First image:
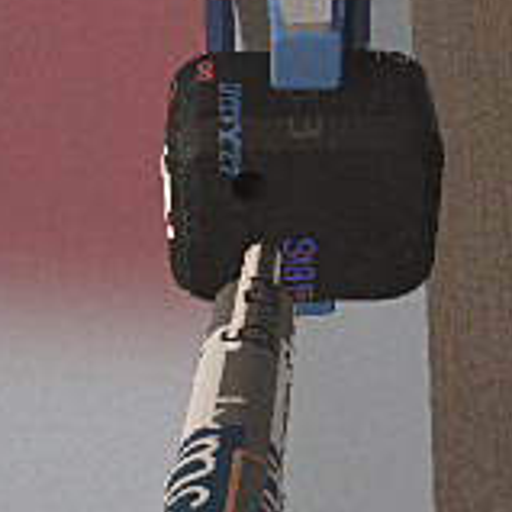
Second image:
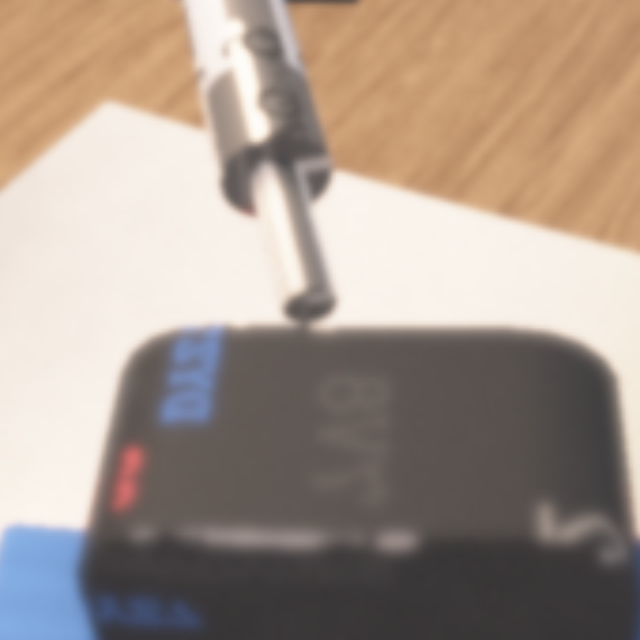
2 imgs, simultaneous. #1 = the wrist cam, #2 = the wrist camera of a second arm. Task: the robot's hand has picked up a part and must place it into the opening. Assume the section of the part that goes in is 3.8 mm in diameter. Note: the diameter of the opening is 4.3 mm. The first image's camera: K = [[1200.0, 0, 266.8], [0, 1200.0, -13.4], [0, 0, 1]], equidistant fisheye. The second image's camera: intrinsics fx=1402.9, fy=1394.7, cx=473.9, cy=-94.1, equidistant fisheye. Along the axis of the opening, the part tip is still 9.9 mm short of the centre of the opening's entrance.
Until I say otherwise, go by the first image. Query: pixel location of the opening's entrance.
(250, 186)
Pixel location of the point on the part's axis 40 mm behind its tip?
(225, 491)
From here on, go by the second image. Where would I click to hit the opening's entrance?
(265, 409)
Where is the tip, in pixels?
(310, 306)
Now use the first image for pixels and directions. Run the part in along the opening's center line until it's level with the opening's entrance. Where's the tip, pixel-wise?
(262, 199)
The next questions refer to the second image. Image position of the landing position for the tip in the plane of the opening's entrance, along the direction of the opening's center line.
(298, 424)
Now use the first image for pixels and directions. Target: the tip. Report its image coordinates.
(263, 258)
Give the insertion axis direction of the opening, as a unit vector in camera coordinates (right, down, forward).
[-0.01, -0.48, 0.88]
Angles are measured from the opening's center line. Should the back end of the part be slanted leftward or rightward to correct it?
It should be slanted rightward.
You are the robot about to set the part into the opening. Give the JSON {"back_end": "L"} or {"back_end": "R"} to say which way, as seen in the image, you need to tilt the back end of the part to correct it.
{"back_end": "R"}
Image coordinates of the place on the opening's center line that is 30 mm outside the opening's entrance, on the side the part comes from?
(250, 389)
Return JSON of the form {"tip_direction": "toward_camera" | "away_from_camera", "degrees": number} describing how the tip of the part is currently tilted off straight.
{"tip_direction": "away_from_camera", "degrees": 15}
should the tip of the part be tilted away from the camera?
no
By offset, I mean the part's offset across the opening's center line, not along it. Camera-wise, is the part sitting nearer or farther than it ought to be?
farther
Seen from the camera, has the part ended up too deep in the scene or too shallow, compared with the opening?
Too deep
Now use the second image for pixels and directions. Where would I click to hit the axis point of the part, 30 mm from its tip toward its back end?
(239, 26)
